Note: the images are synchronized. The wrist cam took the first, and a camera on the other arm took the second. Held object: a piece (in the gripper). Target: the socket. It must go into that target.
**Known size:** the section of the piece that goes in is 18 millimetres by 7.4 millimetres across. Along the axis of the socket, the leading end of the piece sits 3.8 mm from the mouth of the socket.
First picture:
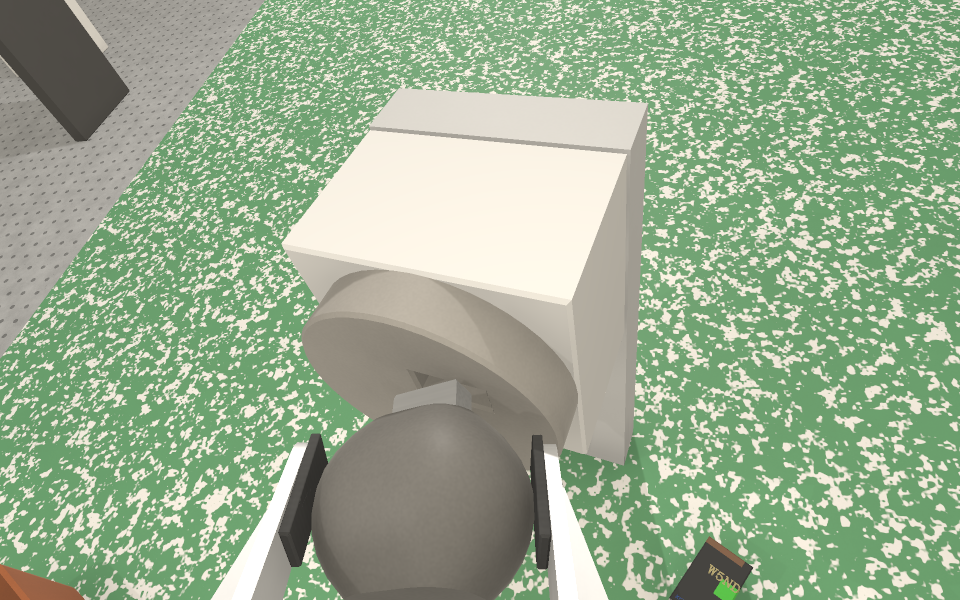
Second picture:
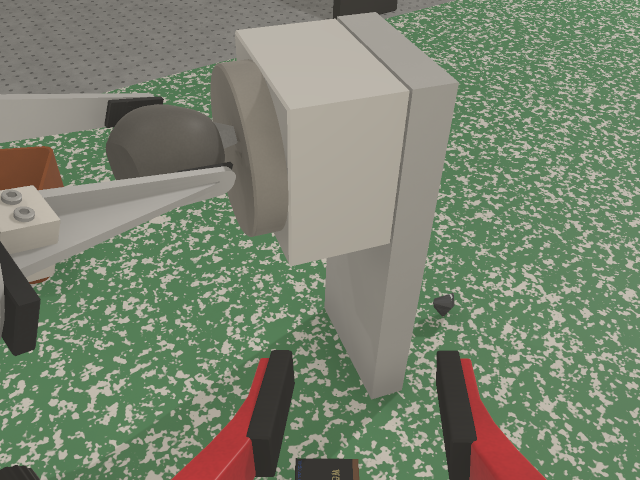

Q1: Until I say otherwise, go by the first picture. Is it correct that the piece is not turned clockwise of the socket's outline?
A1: Yes
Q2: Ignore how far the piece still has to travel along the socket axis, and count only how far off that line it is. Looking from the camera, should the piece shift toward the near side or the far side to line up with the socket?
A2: Far side
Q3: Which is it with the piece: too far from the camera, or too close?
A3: Too close to the camera, 3 mm.
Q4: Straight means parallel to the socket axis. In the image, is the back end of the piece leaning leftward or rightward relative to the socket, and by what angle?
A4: Rightward, 19°
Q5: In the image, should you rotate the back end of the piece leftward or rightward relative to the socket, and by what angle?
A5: Leftward, 19°
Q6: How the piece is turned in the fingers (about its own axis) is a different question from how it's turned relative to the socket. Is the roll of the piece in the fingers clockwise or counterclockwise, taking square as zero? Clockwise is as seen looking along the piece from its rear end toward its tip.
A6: Counterclockwise
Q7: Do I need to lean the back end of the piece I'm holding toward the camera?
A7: No.
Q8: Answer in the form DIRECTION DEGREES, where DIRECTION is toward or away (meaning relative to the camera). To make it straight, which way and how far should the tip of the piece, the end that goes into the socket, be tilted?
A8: toward 10
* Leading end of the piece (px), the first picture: [432, 393]
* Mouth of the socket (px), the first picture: [450, 391]
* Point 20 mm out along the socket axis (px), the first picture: [416, 462]
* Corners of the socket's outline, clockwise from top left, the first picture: [410, 371], [483, 391], [490, 410], [420, 391]
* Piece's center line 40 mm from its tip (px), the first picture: [420, 565]
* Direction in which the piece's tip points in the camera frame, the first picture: [0.01, -0.78, 0.63]
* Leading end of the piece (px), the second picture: [224, 131]
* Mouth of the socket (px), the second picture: [235, 141]
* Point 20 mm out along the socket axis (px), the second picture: [188, 149]
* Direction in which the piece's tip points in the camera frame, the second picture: [0.74, -0.42, 0.53]
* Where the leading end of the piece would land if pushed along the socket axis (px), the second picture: [233, 130]
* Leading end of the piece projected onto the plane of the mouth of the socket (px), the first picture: [439, 381]
